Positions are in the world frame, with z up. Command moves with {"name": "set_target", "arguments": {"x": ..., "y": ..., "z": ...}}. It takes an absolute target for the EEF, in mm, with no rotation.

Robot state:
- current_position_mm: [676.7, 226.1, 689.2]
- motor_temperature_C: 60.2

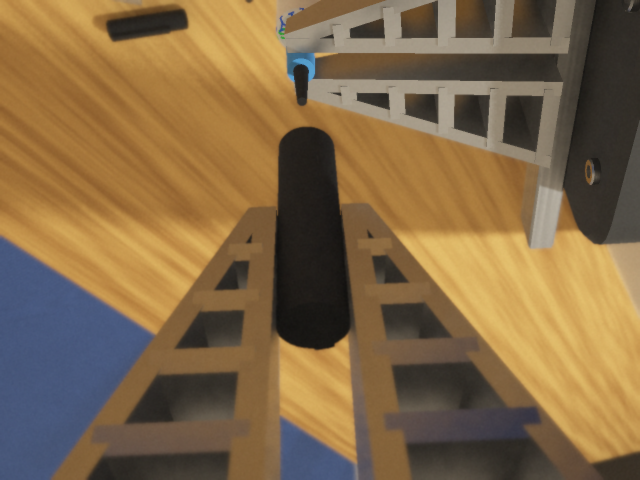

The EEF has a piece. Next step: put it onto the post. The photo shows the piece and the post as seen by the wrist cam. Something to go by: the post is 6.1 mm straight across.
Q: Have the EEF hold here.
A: {"name": "set_target", "arguments": {"x": 676.7, "y": 226.1, "z": 689.2}}
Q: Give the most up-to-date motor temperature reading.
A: 60.2 C
